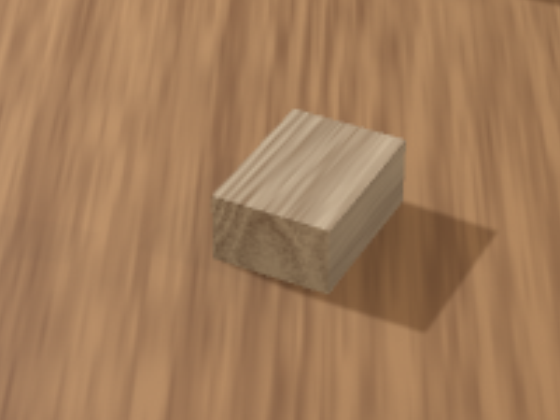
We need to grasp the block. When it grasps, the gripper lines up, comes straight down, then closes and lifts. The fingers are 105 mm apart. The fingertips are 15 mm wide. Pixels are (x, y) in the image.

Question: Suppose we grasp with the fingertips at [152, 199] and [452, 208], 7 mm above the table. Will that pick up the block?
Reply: Yes.
